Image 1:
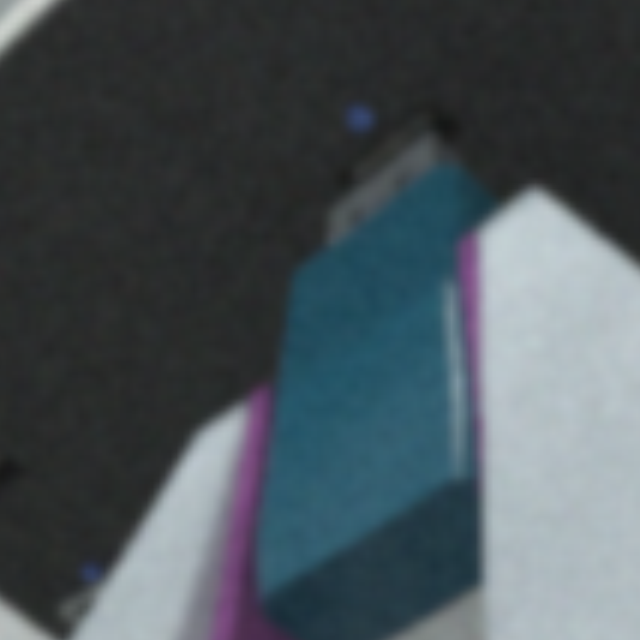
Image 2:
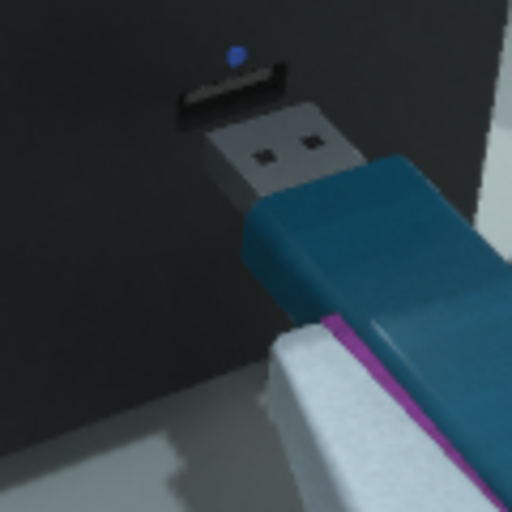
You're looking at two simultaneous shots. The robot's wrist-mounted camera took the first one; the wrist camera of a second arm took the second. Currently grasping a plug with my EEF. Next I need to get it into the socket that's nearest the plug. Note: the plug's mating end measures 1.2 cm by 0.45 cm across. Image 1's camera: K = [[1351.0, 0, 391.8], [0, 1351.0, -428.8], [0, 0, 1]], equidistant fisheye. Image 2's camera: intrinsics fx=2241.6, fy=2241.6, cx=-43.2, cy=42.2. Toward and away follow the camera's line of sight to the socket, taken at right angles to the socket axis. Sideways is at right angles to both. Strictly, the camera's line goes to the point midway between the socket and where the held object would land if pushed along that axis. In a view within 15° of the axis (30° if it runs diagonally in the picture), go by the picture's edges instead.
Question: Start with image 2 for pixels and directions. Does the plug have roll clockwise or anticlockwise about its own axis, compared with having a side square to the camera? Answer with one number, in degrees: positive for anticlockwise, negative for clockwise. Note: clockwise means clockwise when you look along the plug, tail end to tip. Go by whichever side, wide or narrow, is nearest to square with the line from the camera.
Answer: -35

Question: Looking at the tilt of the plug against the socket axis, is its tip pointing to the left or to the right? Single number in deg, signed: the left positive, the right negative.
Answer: 0

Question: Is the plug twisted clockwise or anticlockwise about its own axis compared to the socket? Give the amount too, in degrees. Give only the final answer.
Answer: 2° clockwise
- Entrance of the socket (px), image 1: (399, 155)
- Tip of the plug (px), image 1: (397, 186)
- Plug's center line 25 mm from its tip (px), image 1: (398, 330)
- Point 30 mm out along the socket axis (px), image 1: (401, 319)
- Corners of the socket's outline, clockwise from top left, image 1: (332, 178), (429, 95), (466, 130), (369, 211)
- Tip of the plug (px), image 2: (255, 133)
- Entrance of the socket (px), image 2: (232, 97)
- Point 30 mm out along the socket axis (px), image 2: (404, 286)
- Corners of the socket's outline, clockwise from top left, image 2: (178, 95), (288, 59), (284, 98), (176, 134)
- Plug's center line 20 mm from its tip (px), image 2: (370, 260)
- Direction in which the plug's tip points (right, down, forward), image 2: [-0.42, -0.54, 0.72]
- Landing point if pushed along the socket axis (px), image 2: (227, 101)
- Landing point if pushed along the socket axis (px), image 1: (397, 161)

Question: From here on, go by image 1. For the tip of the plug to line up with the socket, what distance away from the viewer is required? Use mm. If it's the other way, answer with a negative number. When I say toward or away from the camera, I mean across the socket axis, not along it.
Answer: -1

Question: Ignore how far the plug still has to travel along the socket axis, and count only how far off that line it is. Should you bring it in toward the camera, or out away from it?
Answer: In toward the camera
